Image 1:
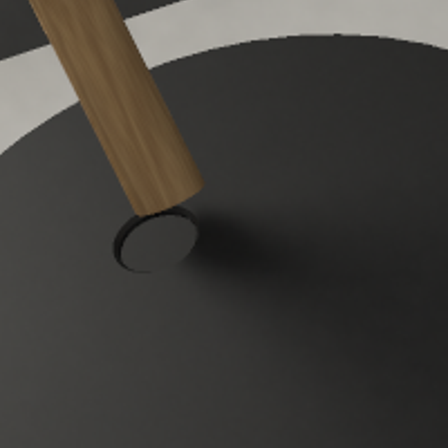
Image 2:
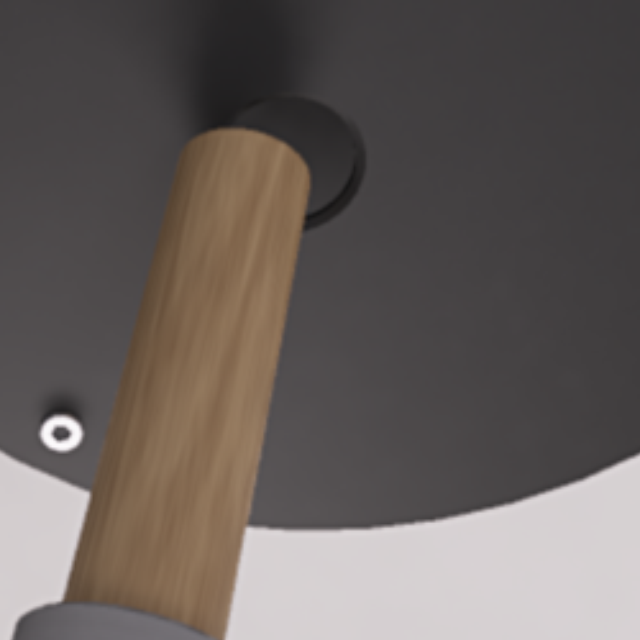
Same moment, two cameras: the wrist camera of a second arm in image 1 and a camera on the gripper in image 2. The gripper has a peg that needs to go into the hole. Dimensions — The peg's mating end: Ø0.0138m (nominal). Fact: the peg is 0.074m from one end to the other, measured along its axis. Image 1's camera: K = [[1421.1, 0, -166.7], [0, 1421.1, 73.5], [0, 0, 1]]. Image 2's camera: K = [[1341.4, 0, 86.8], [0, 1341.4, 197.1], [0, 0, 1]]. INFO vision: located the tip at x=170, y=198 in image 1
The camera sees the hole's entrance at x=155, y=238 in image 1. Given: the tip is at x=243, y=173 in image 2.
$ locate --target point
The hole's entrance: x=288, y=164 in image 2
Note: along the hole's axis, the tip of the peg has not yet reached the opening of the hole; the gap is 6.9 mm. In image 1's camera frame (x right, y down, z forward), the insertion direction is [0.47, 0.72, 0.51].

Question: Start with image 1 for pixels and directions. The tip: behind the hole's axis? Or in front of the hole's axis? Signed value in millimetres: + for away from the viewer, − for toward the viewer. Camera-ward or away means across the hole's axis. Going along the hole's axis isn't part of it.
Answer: 0.5
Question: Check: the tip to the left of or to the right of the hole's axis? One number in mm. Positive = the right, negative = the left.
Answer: 5.8
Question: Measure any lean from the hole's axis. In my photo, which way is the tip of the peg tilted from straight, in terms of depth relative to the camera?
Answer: Toward the camera
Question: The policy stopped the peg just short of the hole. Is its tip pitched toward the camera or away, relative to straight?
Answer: Its tip is pitched toward the camera.
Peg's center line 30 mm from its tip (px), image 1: x=98, y=53
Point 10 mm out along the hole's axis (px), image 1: x=136, y=202
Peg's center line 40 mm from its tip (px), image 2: x=164, y=524
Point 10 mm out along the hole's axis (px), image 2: x=299, y=204
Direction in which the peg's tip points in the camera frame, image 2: [0.24, -0.76, 0.60]
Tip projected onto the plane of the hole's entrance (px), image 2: x=238, y=147
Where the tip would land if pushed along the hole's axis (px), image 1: x=182, y=223
